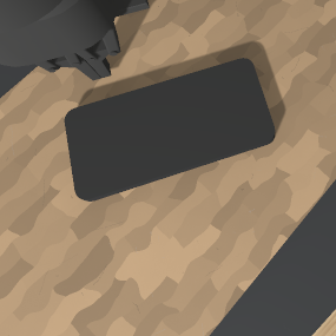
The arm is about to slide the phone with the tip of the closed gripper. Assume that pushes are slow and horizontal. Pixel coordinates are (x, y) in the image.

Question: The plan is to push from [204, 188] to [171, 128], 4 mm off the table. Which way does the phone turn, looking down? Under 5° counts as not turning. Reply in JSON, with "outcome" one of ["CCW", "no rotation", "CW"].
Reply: {"outcome": "no rotation"}

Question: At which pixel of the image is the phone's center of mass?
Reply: [170, 126]
